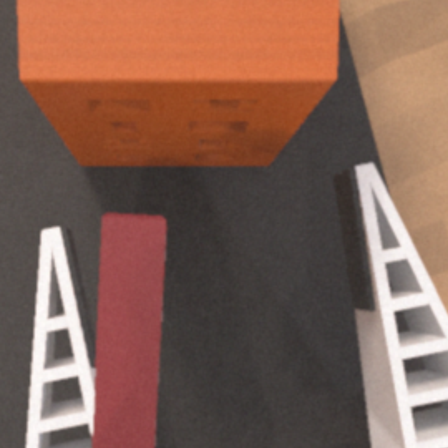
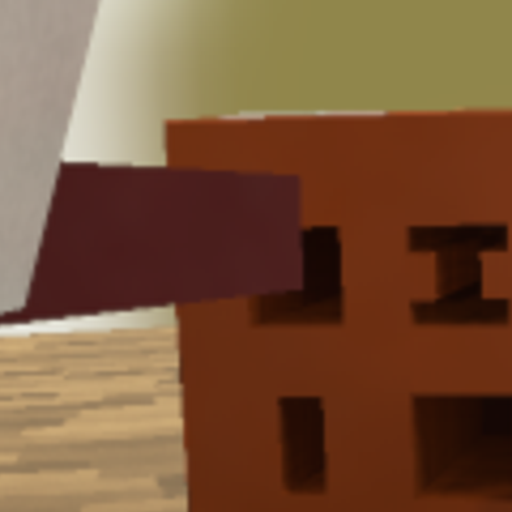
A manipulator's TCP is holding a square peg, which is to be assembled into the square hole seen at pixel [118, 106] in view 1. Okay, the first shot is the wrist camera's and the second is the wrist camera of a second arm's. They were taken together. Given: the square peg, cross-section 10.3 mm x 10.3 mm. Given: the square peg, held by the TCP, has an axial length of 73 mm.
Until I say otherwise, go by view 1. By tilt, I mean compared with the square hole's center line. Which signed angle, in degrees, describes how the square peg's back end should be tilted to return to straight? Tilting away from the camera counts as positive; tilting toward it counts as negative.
+3.3°
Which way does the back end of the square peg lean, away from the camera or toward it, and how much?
Toward the camera, 3.3 degrees.
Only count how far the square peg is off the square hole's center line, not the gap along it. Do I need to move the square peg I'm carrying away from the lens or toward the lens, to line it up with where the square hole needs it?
I need to move it away from the lens.
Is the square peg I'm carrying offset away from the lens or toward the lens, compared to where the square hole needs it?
It's offset toward the lens.
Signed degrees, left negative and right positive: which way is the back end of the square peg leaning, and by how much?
-3.4°
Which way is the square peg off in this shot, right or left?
It's off to the right.
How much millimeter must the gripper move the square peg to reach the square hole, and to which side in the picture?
3 mm to the left
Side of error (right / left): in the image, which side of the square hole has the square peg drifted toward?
Right
